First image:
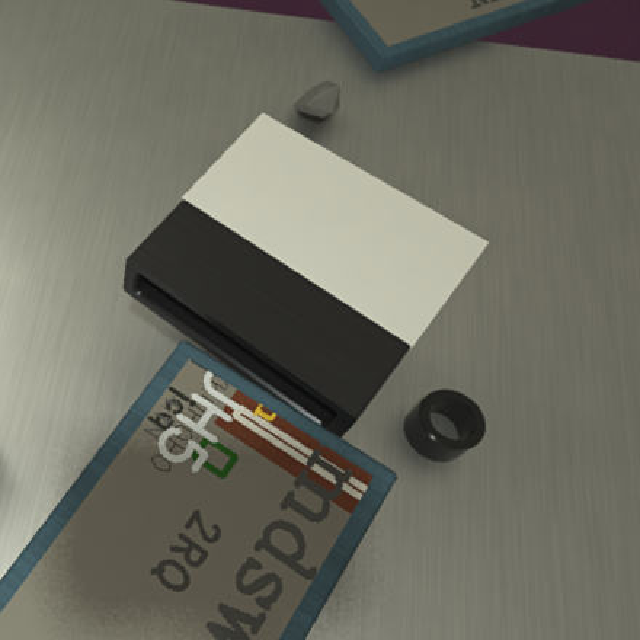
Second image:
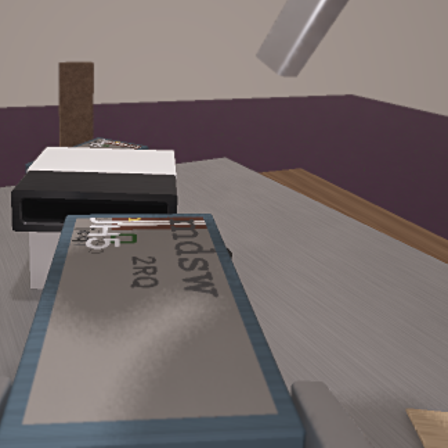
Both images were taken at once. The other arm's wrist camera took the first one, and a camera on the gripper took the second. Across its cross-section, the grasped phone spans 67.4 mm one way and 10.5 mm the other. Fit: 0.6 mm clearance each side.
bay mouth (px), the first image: (228, 348)
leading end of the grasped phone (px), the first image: (281, 408)
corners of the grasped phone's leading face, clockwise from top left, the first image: (185, 340), (395, 472), (384, 480), (182, 352)
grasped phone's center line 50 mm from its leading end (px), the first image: (186, 552)
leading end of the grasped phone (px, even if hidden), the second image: (140, 223)
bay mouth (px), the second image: (94, 213)
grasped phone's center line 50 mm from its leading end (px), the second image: (143, 283)
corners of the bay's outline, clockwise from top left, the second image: (20, 199), (167, 203), (166, 226), (21, 222)
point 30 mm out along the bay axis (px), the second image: (84, 243)
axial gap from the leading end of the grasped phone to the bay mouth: 4 mm
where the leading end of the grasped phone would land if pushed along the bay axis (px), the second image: (140, 219)
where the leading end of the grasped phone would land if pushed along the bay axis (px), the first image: (290, 397)

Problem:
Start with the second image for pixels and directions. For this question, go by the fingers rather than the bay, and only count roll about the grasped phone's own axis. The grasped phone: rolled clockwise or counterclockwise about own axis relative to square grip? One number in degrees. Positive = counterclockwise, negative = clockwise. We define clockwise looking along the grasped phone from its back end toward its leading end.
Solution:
0

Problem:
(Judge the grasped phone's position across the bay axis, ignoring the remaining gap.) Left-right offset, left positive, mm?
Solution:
-22 mm

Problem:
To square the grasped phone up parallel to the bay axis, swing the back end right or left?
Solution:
left

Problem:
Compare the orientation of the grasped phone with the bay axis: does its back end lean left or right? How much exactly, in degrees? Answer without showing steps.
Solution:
right, 4 deg

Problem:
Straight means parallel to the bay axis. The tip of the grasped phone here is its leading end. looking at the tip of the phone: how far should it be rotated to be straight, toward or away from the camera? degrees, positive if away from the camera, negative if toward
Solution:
-2°

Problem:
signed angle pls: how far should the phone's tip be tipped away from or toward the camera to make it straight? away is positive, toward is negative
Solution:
-2°
